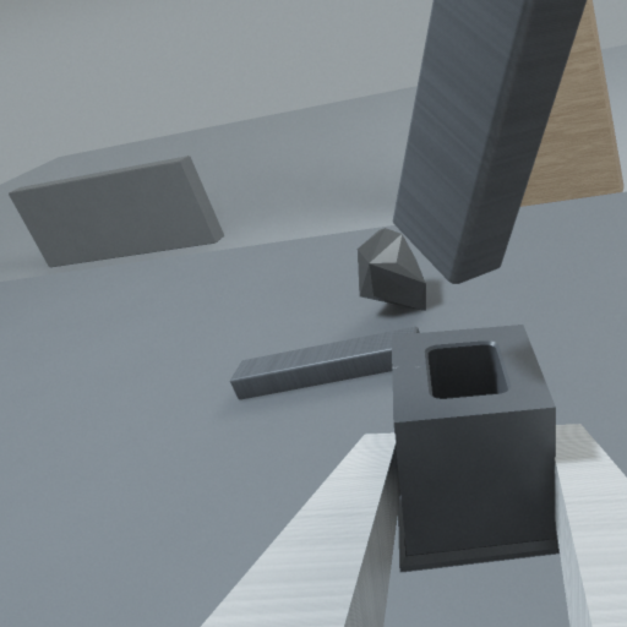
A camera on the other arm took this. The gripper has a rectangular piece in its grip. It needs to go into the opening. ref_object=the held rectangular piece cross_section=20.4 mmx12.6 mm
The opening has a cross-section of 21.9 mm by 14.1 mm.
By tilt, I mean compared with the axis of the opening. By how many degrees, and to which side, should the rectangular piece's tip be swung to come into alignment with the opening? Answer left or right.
14 degrees, right
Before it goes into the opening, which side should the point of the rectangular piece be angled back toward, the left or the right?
It should be angled back toward the right.
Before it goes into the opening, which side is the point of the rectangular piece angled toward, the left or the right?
It's angled toward the left.
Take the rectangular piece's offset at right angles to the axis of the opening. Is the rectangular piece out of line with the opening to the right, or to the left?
left
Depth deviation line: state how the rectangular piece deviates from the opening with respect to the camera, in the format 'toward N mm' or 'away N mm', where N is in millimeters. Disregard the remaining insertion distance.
away 8 mm
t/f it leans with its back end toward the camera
true
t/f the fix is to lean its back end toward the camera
false
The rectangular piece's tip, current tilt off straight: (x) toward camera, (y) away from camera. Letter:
y
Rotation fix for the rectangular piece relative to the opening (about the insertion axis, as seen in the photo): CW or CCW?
CW
